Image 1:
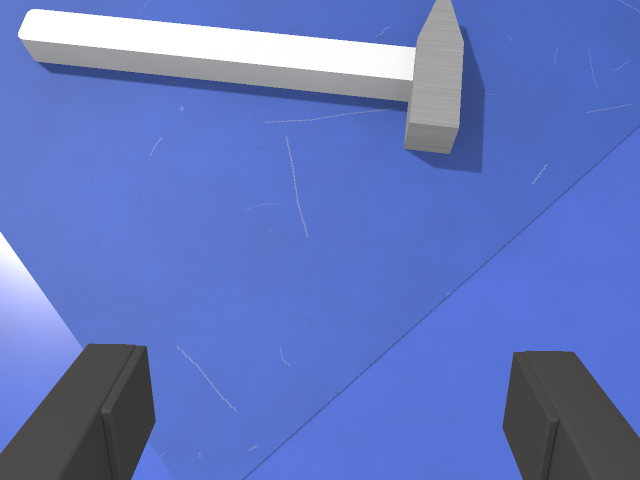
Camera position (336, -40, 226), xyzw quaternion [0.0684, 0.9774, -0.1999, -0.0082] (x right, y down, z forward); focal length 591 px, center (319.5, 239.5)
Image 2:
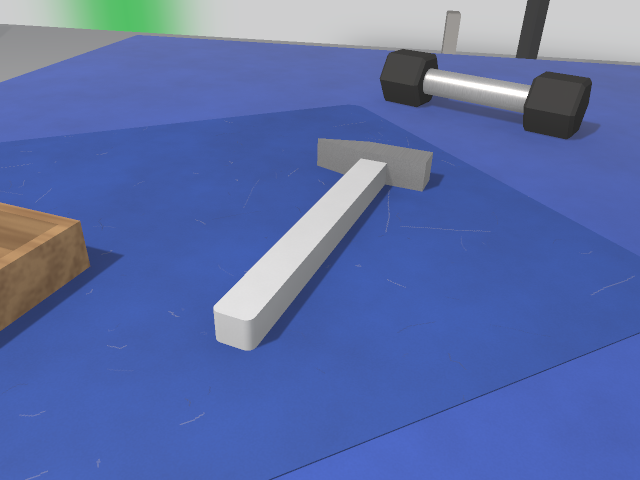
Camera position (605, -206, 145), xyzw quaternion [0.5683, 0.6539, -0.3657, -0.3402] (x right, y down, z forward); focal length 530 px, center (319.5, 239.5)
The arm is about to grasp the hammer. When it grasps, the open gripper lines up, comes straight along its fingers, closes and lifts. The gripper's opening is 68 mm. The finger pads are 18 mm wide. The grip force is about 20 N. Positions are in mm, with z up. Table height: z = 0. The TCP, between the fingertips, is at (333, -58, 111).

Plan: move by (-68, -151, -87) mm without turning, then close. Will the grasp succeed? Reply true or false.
true

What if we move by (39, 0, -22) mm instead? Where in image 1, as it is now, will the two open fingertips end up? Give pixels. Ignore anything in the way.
(1, 425) and (305, 430)

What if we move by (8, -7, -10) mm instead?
(126, 363) and (448, 368)
